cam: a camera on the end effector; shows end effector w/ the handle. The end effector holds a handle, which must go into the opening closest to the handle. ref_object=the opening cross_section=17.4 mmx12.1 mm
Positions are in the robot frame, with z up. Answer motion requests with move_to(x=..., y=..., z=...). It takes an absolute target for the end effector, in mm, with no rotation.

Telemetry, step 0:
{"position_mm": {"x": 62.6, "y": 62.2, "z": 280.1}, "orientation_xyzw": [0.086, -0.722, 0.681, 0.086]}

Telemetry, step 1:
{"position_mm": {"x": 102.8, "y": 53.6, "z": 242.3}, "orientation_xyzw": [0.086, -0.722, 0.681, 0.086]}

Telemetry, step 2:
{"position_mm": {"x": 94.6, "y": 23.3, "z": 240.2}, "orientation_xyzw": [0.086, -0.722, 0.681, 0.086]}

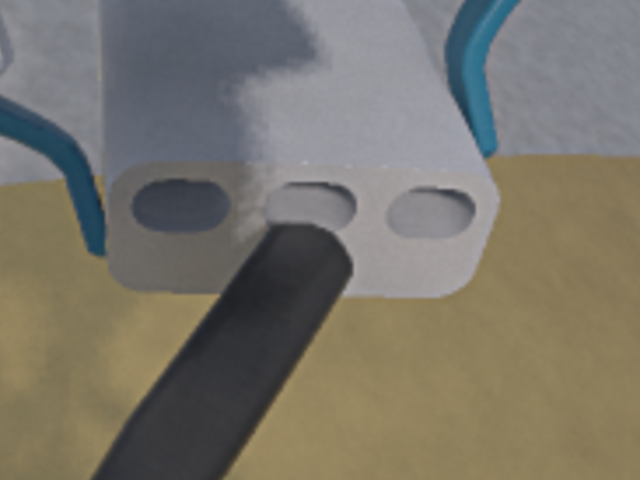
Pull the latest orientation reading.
[0.086, -0.722, 0.681, 0.086]
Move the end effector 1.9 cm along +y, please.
move_to(x=94.6, y=42.3, z=240.2)
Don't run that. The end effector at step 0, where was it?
{"x": 62.6, "y": 62.2, "z": 280.1}
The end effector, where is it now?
{"x": 94.6, "y": 23.3, "z": 240.2}
